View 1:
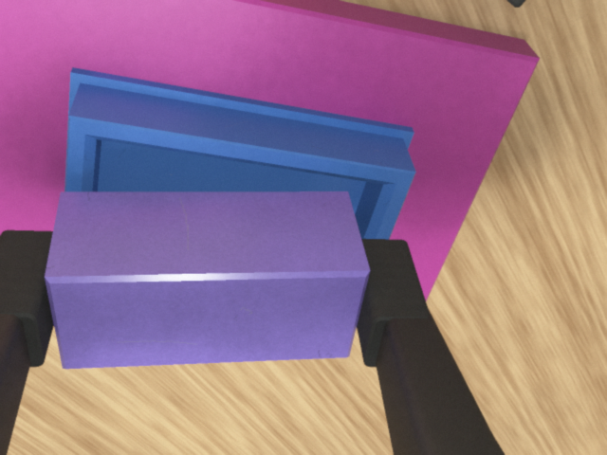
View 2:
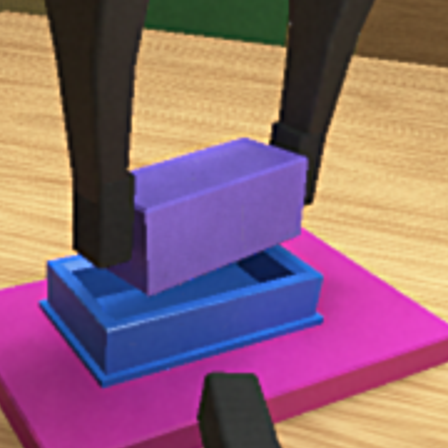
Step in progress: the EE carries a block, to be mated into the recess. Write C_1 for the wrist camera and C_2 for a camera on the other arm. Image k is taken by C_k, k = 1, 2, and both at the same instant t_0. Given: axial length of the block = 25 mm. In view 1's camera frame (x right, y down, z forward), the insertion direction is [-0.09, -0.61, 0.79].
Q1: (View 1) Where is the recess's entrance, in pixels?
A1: (233, 223)
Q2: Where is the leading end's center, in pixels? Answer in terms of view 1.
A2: (207, 235)
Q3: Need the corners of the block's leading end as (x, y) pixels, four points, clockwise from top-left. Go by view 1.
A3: (65, 192), (343, 192), (328, 272), (78, 277)
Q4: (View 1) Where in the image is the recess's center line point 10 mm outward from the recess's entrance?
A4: (234, 252)
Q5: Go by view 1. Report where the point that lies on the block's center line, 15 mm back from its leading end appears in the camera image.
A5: (210, 286)
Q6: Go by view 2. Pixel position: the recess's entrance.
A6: (185, 267)
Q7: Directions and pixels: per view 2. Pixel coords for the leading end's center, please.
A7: (200, 250)
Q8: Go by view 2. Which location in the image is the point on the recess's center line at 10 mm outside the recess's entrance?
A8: (189, 236)
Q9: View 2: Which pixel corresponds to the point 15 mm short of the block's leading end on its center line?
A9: (200, 202)
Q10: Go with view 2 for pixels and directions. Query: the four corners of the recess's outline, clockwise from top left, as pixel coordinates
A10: (70, 265), (242, 228), (298, 269), (116, 315)
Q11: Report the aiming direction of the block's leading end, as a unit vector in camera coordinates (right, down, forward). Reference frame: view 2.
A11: [0.04, 0.82, 0.57]
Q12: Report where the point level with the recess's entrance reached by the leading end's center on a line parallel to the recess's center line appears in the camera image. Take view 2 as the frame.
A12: (198, 261)
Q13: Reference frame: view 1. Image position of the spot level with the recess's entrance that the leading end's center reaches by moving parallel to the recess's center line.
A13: (208, 225)
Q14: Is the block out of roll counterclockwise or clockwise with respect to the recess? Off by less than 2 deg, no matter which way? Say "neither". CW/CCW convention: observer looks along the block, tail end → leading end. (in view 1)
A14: Counterclockwise
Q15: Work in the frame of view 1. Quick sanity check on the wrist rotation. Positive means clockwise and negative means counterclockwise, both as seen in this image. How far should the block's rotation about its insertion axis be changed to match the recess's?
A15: 8°
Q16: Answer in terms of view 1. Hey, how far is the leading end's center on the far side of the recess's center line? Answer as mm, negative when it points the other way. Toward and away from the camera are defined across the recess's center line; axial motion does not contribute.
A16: 0.6
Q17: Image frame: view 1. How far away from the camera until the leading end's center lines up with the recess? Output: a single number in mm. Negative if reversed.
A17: -0.6
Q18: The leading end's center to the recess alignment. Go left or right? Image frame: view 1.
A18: Right
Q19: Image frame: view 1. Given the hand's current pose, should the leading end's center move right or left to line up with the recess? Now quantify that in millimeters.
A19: 5.6 mm right
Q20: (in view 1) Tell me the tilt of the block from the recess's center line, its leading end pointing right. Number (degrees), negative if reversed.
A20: -3
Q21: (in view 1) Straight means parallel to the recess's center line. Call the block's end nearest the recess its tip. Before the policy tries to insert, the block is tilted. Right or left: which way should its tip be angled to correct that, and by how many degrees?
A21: Right, 3 degrees
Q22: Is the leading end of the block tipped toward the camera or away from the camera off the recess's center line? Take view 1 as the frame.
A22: Toward
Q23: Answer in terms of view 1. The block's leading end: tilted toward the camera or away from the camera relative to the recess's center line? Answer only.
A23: Toward
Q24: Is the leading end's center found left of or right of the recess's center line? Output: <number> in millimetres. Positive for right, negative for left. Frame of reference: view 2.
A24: 3.6
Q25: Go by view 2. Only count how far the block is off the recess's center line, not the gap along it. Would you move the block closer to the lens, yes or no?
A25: Yes
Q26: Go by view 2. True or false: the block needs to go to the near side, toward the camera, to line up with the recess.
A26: True
